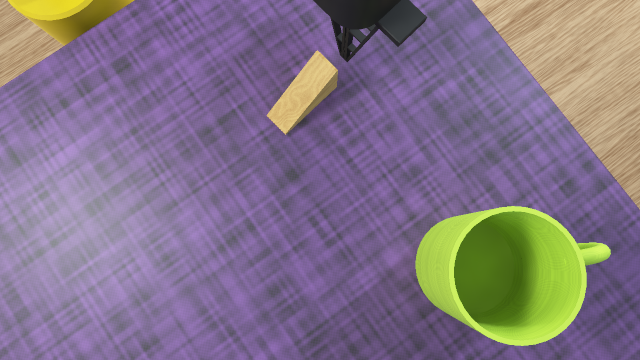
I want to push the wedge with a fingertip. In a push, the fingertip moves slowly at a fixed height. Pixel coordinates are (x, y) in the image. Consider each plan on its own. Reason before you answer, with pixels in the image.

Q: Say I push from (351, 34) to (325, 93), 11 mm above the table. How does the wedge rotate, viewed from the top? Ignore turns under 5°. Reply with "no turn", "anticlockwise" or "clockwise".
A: Center of mass: (308, 89)
Looking along the push, its line passes 14 mm left of the center of mass.
Pushing on the left turns it clockwise.
Answer: clockwise

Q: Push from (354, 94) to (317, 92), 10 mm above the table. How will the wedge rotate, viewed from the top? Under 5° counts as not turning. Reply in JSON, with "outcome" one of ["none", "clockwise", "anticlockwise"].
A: Center of mass: (308, 89)
Looking along the push, its line passes 1 mm left of the center of mass.
The fingertip meets that side 42° from head-on, so it slides along it, and the force ends up right of the center of mass.
That turns it counterclockwise.
Answer: {"outcome": "anticlockwise"}

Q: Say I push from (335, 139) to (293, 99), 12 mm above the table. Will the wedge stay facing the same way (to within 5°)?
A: Center of mass: (308, 89)
Looking along the push, its line passes 15 mm left of the center of mass.
Pushing on the left turns it clockwise.
Answer: No.

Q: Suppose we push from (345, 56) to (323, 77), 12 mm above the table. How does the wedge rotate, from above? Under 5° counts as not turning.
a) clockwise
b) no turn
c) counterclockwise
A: Center of mass: (308, 89)
Looking along the push, its line passes 1 mm left of the center of mass.
That leaves almost no lever to turn it.
Answer: b

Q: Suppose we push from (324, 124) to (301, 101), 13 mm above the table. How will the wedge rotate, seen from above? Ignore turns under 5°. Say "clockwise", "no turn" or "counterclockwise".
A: Center of mass: (308, 89)
Looking along the push, its line passes 11 mm left of the center of mass.
Pushing on the left turns it clockwise.
Answer: clockwise

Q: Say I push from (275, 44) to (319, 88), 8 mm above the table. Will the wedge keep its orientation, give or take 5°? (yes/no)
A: Center of mass: (308, 89)
Looking along the push, its line passes 8 mm left of the center of mass.
Pushing on the left turns it clockwise.
Answer: no

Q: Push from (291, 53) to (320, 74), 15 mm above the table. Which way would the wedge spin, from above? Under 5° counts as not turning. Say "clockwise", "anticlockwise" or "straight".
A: Center of mass: (308, 89)
Looking along the push, its line passes 15 mm left of the center of mass.
Pushing on the left turns it clockwise.
Answer: clockwise

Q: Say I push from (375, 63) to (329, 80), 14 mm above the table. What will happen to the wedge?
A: Center of mass: (308, 89)
The line of the push goes through the center of mass.
That leaves almost no lever to turn it.
Answer: It slides along with almost no turn.
